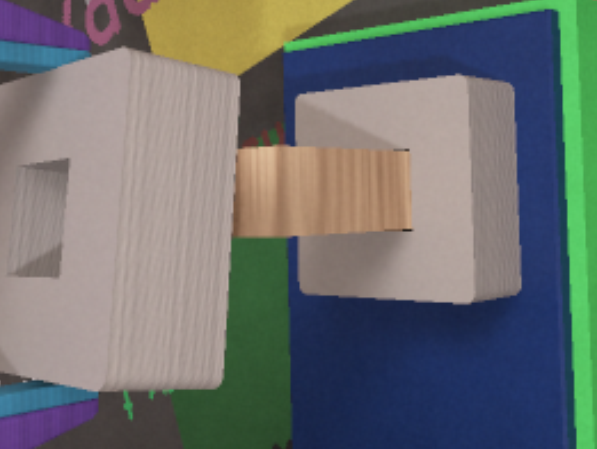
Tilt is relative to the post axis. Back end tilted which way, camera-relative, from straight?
Away from the camera.
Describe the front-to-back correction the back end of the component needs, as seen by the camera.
Leaning toward the camera
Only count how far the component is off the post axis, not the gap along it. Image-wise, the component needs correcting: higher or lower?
Higher
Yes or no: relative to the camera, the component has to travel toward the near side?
No
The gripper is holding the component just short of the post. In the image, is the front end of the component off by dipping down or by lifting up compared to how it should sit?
down
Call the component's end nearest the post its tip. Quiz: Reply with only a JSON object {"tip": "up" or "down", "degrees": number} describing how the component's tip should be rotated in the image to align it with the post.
{"tip": "up", "degrees": 7}
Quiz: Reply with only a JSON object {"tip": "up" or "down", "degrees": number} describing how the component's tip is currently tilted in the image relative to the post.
{"tip": "down", "degrees": 7}
